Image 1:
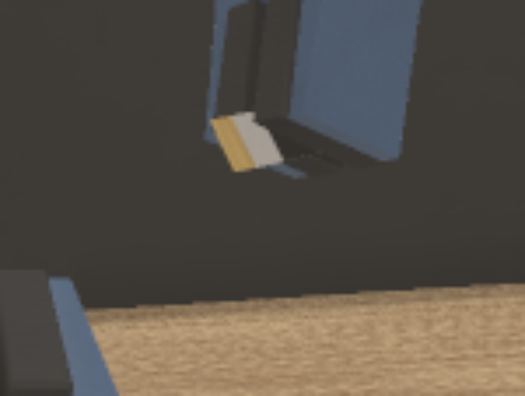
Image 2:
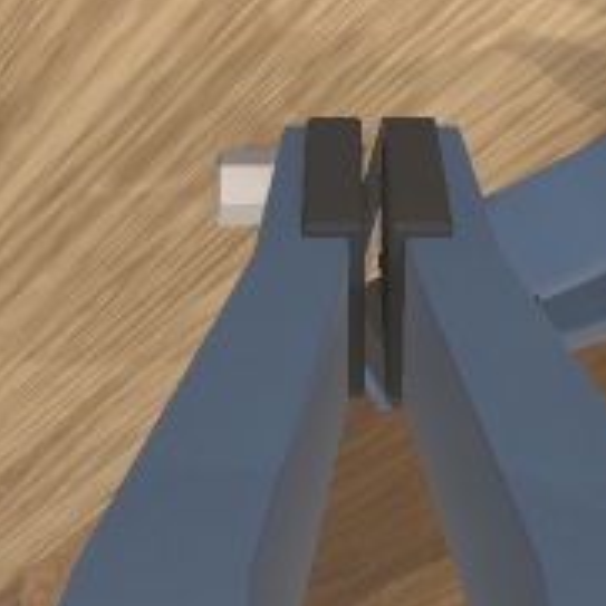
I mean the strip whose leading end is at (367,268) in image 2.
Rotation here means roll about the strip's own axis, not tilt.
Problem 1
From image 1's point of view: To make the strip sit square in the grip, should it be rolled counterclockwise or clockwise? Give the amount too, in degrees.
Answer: 15.4 degrees clockwise
